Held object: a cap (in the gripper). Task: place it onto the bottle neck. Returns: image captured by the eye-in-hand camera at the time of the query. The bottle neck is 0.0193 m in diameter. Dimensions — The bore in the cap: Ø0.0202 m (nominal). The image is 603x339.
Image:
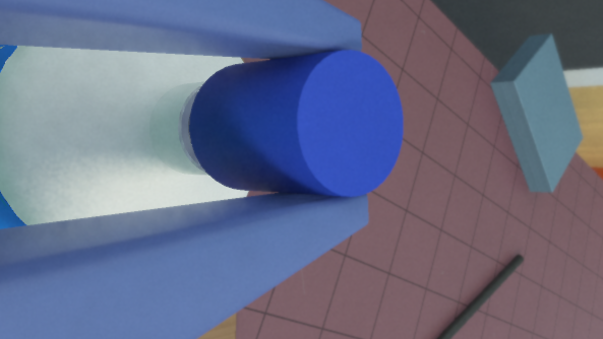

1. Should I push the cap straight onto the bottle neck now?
Yes. It's lined up and straight, so push it straight on.
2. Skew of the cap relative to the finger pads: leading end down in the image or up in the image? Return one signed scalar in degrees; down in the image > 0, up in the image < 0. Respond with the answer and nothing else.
-0.1
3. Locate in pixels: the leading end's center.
[248, 126]
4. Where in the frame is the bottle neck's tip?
[225, 127]
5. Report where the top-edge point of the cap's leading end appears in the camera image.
[245, 63]
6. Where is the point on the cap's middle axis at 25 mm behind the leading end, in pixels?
[339, 123]
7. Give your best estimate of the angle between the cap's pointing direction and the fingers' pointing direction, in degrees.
89.7°
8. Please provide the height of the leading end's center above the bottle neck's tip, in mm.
8.0 mm
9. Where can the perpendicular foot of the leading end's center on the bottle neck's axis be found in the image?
[250, 126]
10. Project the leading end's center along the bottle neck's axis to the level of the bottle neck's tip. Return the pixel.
[223, 127]
